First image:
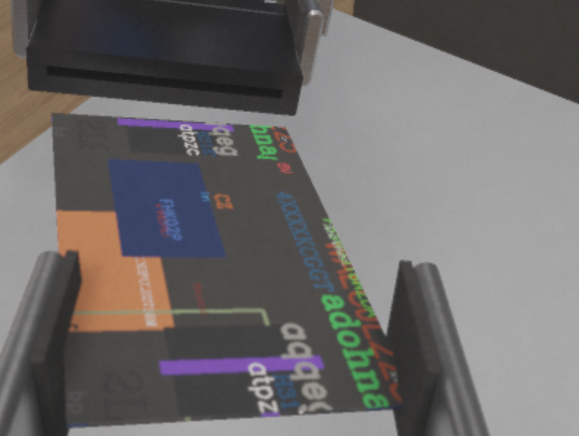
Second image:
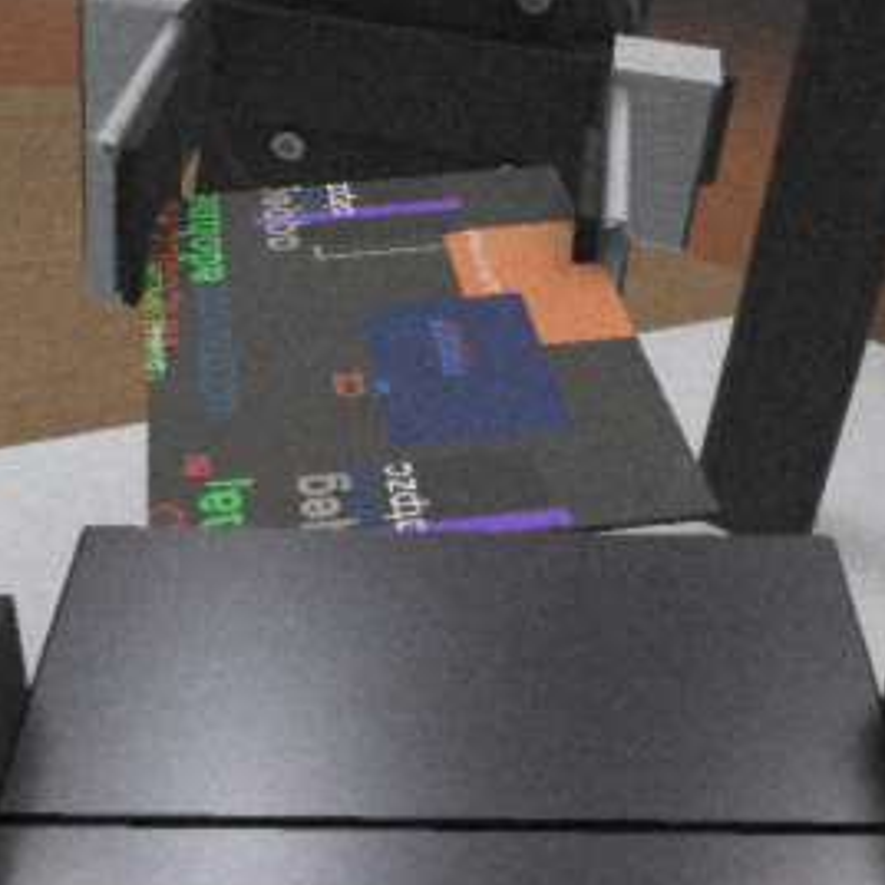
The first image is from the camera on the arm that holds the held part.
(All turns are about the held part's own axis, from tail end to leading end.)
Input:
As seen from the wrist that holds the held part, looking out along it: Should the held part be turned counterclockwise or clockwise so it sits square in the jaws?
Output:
counterclockwise
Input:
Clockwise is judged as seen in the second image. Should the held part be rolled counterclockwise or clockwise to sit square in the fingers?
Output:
clockwise
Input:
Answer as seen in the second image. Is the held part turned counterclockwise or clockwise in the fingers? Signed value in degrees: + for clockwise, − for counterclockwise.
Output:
-9
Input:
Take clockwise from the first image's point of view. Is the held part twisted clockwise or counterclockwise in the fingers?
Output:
clockwise
